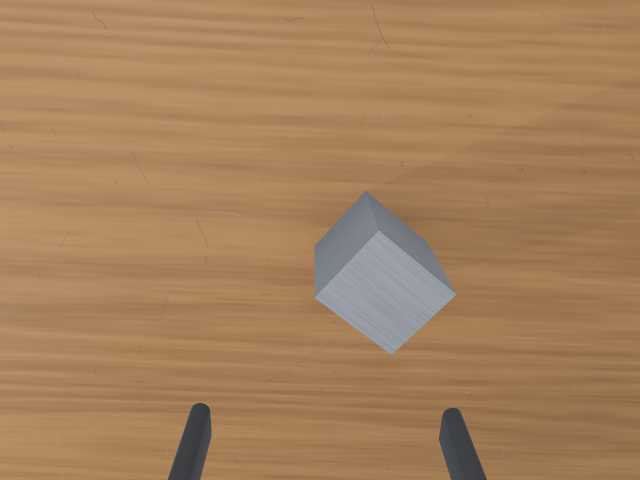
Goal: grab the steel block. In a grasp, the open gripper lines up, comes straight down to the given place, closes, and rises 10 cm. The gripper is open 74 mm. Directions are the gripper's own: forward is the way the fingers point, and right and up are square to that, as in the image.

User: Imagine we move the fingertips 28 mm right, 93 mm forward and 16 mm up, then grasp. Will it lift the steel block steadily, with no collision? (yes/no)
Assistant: yes

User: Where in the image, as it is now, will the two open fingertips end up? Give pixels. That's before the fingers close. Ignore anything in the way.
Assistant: (304, 257) and (455, 261)

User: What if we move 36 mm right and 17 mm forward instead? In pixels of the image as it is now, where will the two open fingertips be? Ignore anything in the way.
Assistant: (323, 387) and (528, 391)

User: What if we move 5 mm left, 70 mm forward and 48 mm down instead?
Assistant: (234, 394) and (384, 397)

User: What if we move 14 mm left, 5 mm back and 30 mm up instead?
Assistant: (154, 348) and (409, 354)

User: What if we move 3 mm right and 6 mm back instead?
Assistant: (218, 432) and (453, 436)

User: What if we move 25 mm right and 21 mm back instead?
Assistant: (284, 474) and (541, 478)

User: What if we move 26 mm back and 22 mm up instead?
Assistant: (188, 422) and (472, 427)

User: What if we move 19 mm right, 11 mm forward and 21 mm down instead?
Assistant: (273, 444) and (477, 448)
